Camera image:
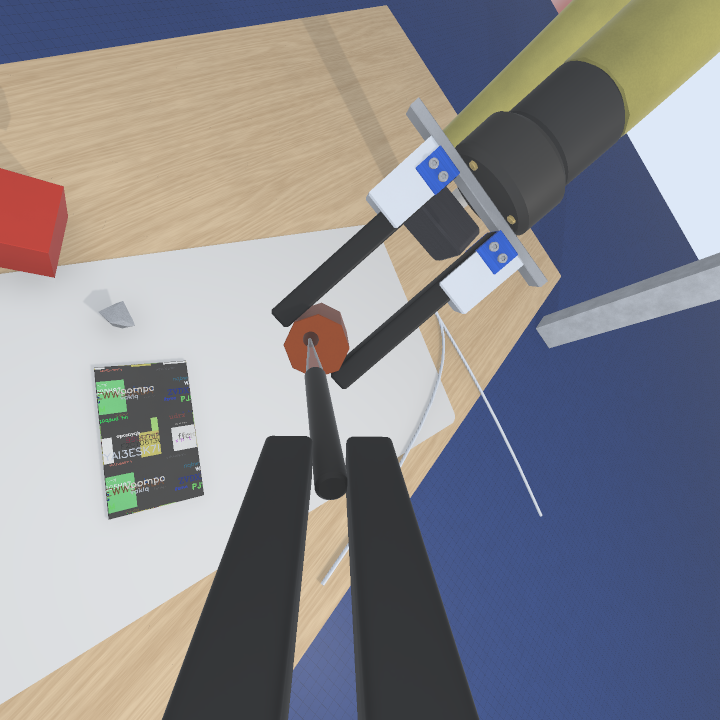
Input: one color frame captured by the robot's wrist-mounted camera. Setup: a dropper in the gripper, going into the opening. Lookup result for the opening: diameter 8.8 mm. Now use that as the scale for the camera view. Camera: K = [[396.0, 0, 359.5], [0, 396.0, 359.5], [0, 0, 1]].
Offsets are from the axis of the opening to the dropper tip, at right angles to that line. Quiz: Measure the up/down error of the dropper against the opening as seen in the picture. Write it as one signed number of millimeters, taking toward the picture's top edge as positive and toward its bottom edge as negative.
+2.5 mm

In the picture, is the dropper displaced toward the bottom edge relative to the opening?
No

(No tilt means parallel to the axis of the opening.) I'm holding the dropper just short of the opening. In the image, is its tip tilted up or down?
Up

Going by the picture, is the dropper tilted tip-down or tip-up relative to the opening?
tip-up

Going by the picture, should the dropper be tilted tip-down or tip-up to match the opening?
tip-down

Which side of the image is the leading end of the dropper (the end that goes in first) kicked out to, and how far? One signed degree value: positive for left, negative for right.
6°
